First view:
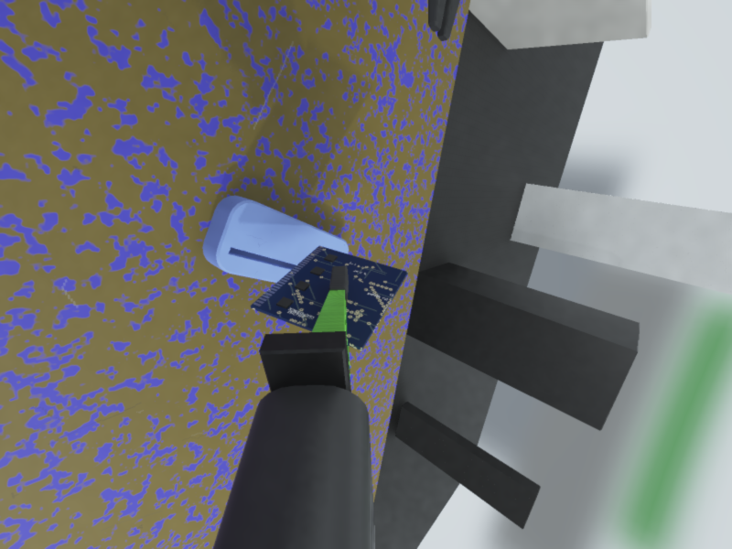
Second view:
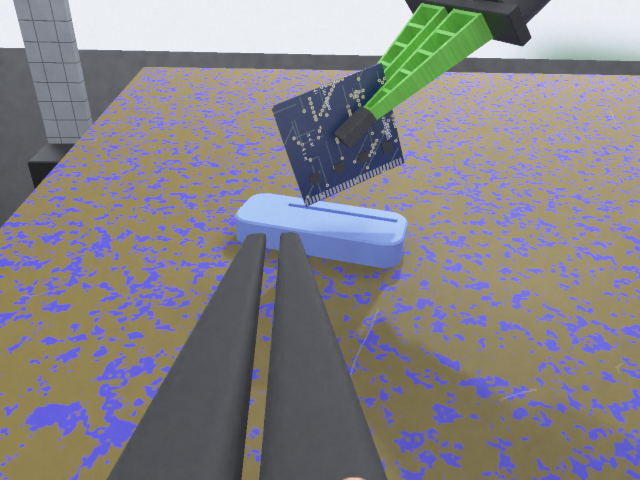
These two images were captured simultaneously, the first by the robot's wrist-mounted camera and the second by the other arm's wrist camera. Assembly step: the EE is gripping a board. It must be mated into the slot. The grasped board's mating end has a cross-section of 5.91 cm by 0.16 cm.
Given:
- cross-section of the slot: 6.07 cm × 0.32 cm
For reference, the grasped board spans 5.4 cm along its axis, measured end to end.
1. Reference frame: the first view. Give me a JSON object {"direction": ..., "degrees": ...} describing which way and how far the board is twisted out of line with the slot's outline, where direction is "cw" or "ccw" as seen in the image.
{"direction": "ccw", "degrees": 36.7}
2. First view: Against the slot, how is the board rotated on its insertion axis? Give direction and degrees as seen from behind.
Anticlockwise 36.7°
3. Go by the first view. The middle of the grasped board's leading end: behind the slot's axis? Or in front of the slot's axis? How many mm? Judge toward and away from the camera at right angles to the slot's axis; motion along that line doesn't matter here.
6 mm in front
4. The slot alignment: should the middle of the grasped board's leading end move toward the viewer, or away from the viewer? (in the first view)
Away
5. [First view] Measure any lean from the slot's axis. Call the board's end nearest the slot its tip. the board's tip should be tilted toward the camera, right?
no
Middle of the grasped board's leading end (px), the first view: [289, 272]
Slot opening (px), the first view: [278, 263]
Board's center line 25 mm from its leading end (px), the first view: [333, 287]
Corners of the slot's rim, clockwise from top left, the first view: [231, 247], [316, 270], [315, 275], [228, 253]
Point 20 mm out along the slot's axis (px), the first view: [302, 274]
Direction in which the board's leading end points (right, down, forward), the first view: [-0.91, -0.28, 0.29]
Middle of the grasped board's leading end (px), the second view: [355, 184]
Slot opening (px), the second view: [341, 212]
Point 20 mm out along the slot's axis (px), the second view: [344, 178]
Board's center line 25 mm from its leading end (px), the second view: [343, 140]
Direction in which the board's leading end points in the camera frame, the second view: [0.28, 0.83, 0.48]
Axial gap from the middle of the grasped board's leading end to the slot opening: 17 mm
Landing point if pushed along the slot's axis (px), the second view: [353, 213]
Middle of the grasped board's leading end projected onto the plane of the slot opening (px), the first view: [269, 262]
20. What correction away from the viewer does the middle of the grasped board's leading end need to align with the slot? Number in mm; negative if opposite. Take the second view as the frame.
0
